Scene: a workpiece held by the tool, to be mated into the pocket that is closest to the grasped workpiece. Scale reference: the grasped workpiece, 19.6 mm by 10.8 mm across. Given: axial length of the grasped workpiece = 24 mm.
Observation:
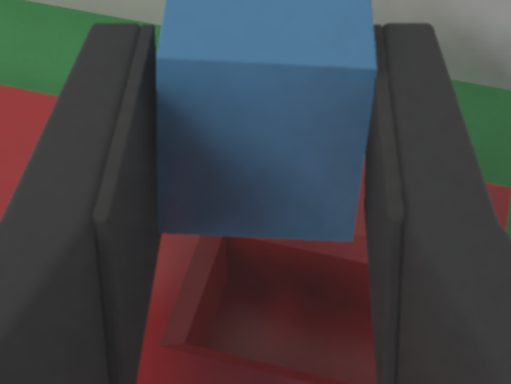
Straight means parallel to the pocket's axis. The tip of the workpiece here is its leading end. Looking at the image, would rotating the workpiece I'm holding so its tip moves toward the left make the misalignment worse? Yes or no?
Yes
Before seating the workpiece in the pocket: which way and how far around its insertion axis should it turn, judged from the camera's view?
clockwise 14°
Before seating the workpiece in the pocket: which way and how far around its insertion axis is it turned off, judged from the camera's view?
counterclockwise 14°
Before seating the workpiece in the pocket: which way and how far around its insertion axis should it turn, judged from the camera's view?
clockwise 14°
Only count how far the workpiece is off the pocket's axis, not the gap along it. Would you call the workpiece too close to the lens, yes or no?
No
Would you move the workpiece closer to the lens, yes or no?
Yes
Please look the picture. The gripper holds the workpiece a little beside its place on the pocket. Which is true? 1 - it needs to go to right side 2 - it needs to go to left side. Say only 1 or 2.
1
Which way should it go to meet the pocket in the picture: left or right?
Right
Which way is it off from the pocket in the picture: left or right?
Left
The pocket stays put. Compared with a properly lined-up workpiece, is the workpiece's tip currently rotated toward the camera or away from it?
The tip is rotated 4° toward the camera.
